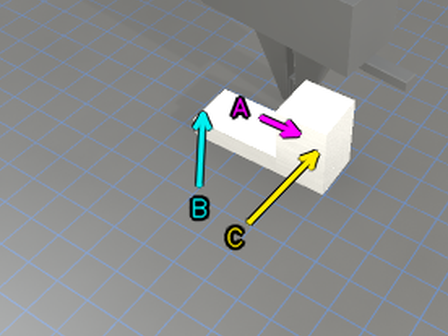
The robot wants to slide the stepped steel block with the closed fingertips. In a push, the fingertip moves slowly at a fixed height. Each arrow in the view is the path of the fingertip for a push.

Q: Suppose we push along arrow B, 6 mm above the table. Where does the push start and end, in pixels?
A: From (199, 185) to (202, 114)

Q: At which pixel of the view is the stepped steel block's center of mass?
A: (291, 134)

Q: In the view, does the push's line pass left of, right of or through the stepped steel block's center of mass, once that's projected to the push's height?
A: Left of it

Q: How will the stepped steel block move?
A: It slides, and turns clockwise by about 10° (seen from above).
